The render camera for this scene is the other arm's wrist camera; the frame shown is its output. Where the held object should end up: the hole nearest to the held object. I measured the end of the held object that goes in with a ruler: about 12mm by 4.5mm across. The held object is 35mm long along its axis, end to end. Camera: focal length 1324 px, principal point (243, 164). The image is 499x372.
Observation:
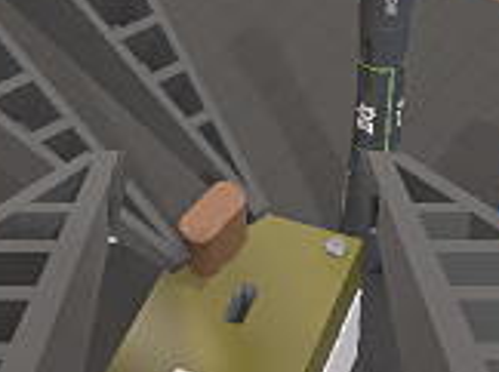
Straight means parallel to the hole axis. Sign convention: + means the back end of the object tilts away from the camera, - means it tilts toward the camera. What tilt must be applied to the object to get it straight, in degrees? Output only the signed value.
+19
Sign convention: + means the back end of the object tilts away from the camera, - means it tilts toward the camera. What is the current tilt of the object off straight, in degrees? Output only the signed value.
-19
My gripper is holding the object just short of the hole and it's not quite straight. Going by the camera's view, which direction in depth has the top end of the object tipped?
Toward the camera
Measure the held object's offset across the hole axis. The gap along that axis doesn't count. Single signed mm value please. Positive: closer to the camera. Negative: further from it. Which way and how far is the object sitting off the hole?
-3
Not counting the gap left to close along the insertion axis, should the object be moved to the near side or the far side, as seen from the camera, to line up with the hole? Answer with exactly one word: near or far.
near
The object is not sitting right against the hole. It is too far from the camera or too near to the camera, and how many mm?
Too far from the camera, by 3 mm.
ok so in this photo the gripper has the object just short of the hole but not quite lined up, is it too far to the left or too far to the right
too far to the left
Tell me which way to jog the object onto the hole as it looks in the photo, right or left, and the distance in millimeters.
Right, 5 millimeters
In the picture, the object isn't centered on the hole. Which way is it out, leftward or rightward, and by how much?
Leftward, 5 mm
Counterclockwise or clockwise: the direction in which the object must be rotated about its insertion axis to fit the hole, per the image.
counterclockwise
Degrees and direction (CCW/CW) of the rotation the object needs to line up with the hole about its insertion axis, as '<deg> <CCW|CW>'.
21 CCW
